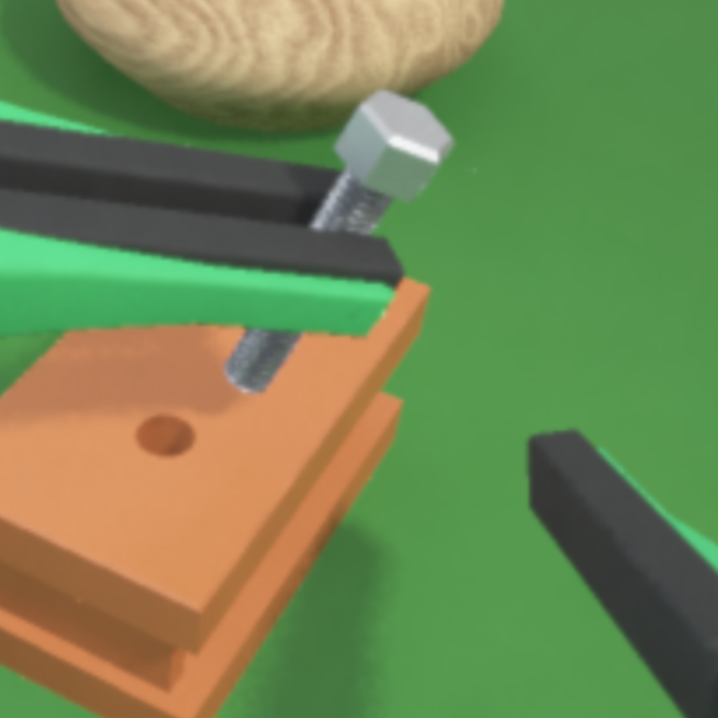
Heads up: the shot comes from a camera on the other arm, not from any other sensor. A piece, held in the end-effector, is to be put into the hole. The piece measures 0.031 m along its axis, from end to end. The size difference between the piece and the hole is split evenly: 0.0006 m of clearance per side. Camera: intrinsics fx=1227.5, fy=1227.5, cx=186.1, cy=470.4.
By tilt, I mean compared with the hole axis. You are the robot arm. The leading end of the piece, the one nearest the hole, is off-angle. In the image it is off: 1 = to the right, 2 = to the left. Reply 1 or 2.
2
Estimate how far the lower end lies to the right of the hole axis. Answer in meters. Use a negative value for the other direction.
+0.0074
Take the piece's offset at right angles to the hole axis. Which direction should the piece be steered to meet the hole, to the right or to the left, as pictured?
It should be steered to the left.
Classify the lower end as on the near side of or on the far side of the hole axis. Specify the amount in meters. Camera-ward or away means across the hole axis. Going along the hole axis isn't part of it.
0.0022 m to the far side
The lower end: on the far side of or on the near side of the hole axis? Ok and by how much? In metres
0.0022 m to the far side
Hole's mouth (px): (165, 435)
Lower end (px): (245, 376)
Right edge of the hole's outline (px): (195, 438)
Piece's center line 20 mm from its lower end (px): (344, 222)
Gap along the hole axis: 0.0068 m
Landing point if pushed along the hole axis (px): (239, 427)
